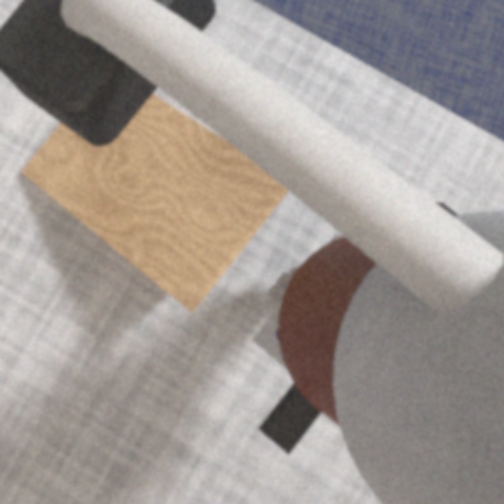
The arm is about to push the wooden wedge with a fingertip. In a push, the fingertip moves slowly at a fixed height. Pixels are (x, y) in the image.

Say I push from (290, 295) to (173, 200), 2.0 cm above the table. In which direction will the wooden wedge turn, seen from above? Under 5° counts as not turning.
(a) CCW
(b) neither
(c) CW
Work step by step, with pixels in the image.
In the image, it goes mostly left.
The center of mass is at (166, 197).
The push's line passes through the center of mass.
Pushing left, through the center of mass, slides it with almost no turn.
Answer: b
